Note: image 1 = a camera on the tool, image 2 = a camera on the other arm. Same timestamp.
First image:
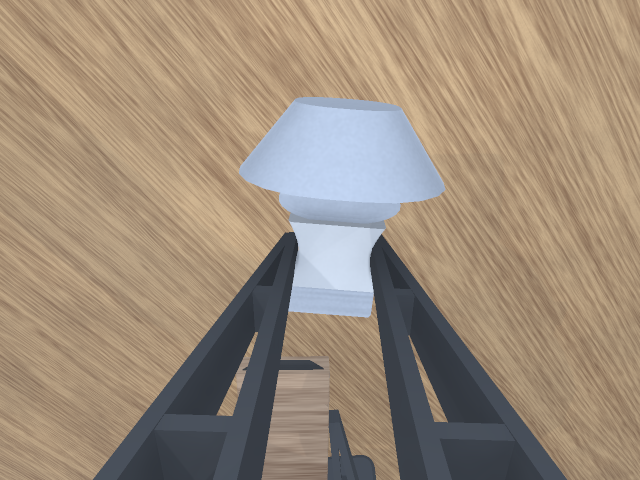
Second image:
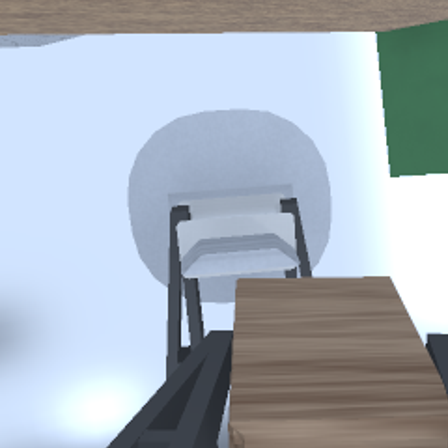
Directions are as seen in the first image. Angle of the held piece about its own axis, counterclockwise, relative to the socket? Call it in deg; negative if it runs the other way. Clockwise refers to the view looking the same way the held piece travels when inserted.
-3
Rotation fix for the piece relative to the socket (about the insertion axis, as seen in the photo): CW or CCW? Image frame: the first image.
CCW
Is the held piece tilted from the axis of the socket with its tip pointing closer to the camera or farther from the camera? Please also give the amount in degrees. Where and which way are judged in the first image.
0°
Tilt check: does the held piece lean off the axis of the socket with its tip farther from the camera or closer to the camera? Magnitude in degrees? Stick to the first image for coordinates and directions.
0°
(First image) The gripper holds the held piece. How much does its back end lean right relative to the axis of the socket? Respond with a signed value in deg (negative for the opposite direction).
+4
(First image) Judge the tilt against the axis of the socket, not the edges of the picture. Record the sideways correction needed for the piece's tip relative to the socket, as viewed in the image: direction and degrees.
Right, 4°
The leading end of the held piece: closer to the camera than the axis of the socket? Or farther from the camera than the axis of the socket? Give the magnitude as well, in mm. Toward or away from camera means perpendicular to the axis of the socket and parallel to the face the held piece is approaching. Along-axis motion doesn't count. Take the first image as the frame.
1 mm farther
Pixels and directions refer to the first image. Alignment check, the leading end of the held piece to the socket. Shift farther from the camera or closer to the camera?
Closer
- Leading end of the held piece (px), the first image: (328, 310)
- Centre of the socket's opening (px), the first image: (283, 365)
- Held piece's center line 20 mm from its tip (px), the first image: (335, 231)
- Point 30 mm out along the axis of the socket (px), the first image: (279, 253)
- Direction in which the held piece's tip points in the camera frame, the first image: [-0.07, 0.91, 0.40]
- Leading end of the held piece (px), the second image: (240, 261)
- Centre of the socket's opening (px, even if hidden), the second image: (313, 298)
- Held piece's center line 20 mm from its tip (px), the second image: (234, 228)
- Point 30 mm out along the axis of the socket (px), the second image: (301, 240)
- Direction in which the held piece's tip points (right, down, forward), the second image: [0.13, 0.40, -0.91]
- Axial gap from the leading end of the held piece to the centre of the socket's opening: 15 mm
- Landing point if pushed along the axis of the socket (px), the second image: (239, 292)
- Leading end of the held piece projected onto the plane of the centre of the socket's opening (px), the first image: (327, 361)
